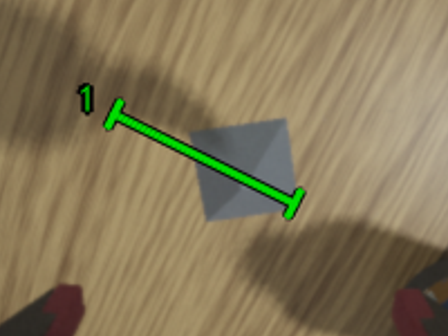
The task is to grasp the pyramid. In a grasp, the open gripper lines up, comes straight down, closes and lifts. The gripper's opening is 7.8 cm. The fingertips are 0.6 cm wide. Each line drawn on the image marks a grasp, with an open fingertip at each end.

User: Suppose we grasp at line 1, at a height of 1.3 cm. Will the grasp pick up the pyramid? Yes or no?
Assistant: No
